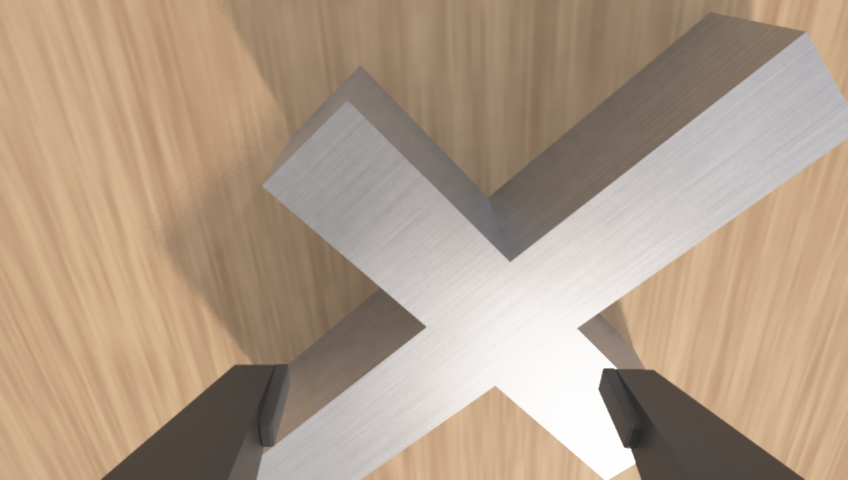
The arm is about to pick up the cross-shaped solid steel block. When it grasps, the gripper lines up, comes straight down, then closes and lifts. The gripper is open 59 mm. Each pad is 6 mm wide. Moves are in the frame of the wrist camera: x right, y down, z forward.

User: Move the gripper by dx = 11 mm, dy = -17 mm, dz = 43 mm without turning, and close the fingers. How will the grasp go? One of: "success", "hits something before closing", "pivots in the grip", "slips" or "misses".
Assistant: success

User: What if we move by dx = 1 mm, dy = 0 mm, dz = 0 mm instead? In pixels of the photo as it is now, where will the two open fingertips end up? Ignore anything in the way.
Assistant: (296, 374) and (605, 377)
